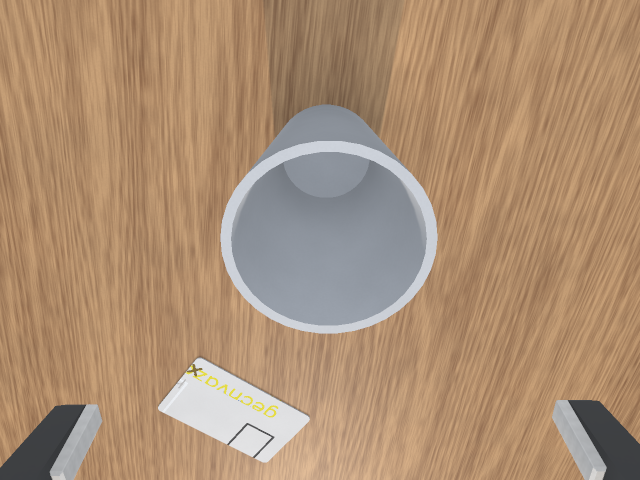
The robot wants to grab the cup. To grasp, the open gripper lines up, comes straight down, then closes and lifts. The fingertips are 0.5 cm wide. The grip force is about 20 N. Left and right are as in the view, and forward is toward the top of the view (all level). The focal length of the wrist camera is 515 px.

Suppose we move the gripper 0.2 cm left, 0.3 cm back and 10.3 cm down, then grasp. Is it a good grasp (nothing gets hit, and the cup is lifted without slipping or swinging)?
Yes
